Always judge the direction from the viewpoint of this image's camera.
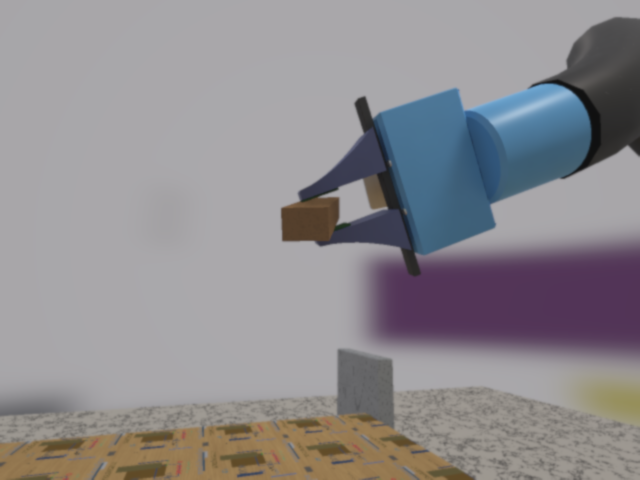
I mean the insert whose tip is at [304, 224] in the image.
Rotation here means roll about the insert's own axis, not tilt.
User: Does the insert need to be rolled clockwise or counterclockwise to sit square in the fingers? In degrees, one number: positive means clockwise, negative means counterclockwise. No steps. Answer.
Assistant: -18
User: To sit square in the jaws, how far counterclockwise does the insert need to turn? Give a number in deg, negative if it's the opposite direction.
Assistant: +18
